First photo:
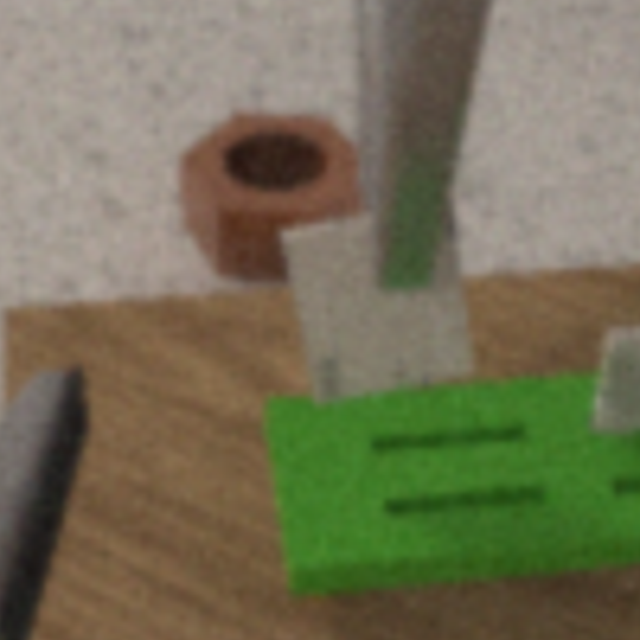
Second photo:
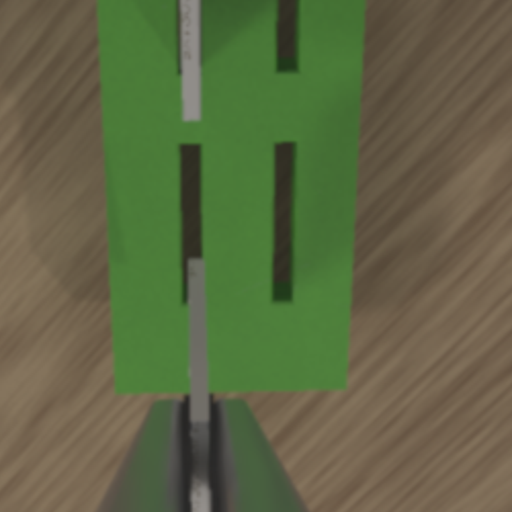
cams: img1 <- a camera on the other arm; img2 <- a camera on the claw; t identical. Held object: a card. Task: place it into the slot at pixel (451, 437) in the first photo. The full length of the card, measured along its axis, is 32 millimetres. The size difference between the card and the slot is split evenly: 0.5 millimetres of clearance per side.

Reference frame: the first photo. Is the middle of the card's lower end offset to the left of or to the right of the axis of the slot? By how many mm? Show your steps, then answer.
Leading end at [393, 385], slot at [451, 437]
Gap along the axis ≈ 12.5 mm
Pushed straight in, it lands at [389, 444]
Its miss has a component of 60.9 px left
Scale that way ≈ 6.44 px/mm
Offset = 60.9 / 6.44 = 9.5 mm
Final answer: Left, 9.5 mm

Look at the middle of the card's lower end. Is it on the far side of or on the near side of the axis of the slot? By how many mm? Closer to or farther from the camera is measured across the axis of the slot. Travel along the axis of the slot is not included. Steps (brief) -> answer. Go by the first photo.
The first photo: leading end at [393, 385], slot at [451, 437]
The second photo: leading end at [196, 329], slot at [191, 226]
Let g be the gap along the axis, d the offset away from the first photo's camera, and s the offset to the right in the first photo
s ≈ -9.5 mm
In the first photo it looks 6.9 mm out along the axis: 0.71 g + 0.7 d + 0.02 s = 6.9
In the second photo it looks 0.1 mm across the axis (right is positive): -0.97 d + 0.26 s = 0.1
Solving: g = 12.6 mm, d = -2.6 mm
Final answer: Near side, 2.6 mm

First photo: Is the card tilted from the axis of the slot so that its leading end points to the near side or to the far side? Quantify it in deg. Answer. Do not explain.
Far side, 2°

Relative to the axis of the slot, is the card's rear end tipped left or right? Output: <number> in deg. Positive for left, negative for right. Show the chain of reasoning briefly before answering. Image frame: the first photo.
Leading end at [393, 385]
30 mm back along its center line: [369, 229]
If it were straight, that would be at [403, 226]
The difference has a component of 34.0 px left
At about 7.21 px/mm, that's 34.0 / 7.21 = 4.7 mm
Its rear end leans asin(4.7 / 30) = 9° that way, so its leading end points right
Final answer: 9

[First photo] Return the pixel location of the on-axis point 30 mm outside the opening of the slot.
[465, 289]

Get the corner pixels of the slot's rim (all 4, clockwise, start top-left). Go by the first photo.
[370, 437], [526, 424], [531, 437], [373, 451]

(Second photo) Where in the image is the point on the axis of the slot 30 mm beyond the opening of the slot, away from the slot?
[195, 329]

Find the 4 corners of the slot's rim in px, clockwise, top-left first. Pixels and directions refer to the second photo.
[179, 144], [201, 144], [203, 303], [182, 303]

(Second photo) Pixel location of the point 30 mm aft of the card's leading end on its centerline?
[200, 484]

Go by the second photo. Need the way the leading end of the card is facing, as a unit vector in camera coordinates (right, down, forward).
[0.00, -0.61, 0.79]

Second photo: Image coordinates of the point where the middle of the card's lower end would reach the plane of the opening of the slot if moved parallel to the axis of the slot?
[195, 287]
